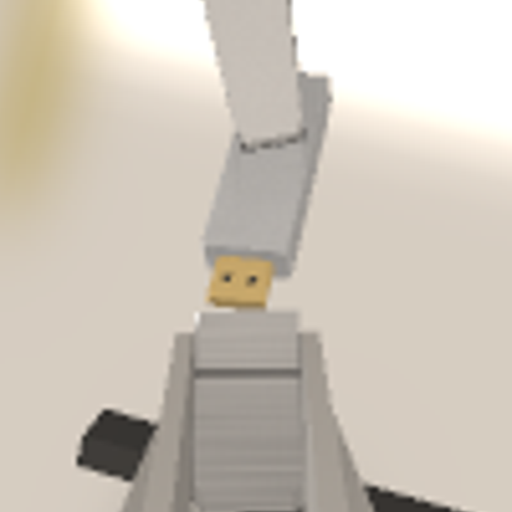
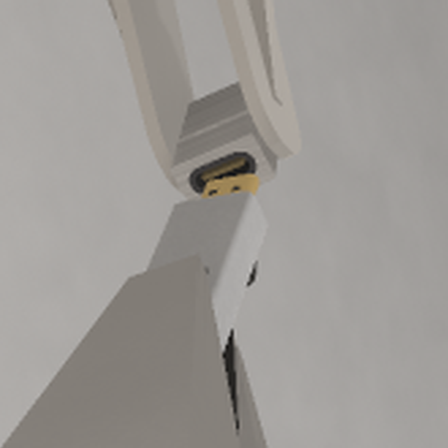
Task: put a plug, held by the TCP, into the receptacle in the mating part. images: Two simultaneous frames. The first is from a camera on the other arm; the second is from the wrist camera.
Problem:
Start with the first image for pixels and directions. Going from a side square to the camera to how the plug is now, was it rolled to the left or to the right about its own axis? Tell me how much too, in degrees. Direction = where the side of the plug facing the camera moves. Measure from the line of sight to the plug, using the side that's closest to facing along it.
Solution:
Can't tell exactly from this view: somewhere between 41° left and 2° left. A closer look or another angle would help.
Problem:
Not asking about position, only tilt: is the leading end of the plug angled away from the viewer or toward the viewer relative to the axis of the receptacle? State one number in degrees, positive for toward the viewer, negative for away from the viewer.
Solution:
5
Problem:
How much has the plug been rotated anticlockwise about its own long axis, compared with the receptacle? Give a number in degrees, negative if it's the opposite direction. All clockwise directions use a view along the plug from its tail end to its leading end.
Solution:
-7
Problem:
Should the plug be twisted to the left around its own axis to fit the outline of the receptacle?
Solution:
No
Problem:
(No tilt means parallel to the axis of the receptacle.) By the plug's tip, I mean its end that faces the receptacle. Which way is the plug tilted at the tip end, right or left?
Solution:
Left
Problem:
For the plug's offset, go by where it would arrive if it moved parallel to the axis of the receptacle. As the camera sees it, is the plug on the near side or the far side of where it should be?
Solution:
the far side
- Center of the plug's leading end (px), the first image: x=234, y=304
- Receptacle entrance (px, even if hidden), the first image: x=248, y=324
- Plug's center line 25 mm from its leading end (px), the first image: x=272, y=162
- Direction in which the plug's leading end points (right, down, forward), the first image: [-0.21, 0.71, -0.67]
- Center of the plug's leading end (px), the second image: x=233, y=182
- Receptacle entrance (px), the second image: x=222, y=173
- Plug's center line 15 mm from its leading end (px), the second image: x=206, y=250
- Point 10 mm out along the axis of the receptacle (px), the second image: x=215, y=206
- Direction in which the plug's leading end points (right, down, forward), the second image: [0.29, -0.66, 0.69]
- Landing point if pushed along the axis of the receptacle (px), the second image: x=235, y=172
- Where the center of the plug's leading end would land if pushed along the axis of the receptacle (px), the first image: x=234, y=326
